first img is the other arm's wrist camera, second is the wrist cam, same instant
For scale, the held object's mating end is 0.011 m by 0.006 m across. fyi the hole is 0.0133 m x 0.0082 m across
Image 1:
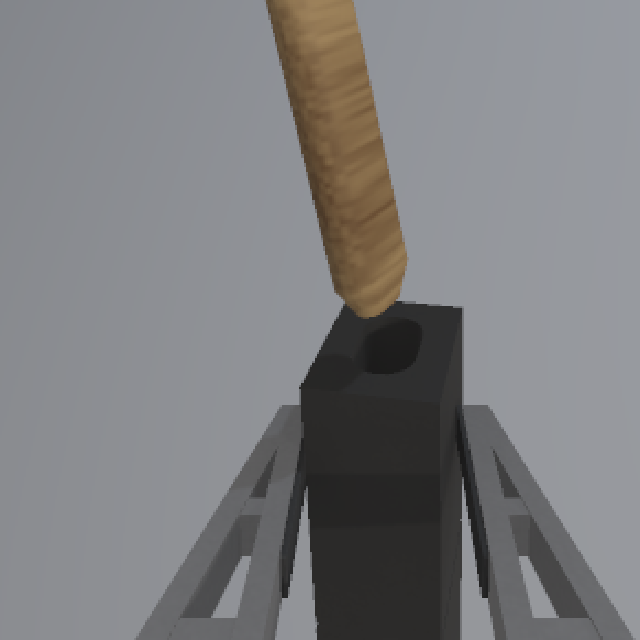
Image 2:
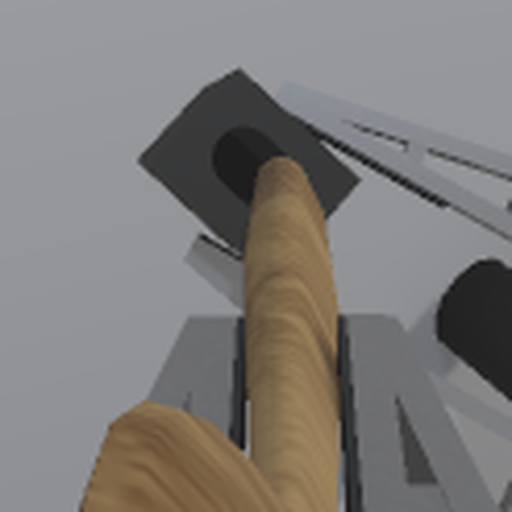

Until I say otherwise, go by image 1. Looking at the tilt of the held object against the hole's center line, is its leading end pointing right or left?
right
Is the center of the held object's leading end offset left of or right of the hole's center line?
left
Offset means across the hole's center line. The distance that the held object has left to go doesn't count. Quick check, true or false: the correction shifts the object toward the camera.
False
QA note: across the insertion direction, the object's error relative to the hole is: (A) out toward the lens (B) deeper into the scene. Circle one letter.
A
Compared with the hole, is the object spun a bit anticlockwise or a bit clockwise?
clockwise
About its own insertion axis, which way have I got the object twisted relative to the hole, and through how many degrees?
Clockwise, through 21 degrees.
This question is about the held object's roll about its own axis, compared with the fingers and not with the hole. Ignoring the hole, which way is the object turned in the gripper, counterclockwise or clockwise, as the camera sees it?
It's turned counterclockwise in the gripper.
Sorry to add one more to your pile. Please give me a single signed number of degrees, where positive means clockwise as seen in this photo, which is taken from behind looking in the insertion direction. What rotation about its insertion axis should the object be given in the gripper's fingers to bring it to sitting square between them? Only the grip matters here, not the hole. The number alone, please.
26
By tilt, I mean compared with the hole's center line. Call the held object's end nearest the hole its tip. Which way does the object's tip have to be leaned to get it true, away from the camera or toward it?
Away
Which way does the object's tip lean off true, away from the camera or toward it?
Toward
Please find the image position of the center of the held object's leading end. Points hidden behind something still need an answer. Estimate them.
[378, 303]
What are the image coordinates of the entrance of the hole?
[388, 343]
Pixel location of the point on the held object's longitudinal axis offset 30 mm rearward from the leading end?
[323, 59]
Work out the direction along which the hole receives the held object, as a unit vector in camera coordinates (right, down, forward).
[0.02, 0.96, 0.29]
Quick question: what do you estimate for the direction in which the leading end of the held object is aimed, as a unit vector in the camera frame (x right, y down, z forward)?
[0.20, 0.95, 0.23]
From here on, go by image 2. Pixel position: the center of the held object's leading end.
[290, 196]
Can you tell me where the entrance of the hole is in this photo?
[258, 171]
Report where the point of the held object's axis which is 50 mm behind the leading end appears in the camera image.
[291, 284]
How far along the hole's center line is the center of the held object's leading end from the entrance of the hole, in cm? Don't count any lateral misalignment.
0.81 cm
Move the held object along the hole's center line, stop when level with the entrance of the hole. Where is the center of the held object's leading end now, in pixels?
[281, 194]
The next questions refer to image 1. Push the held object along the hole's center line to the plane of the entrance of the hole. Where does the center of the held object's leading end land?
[380, 362]
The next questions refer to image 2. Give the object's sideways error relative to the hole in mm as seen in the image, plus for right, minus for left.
+3.0 mm
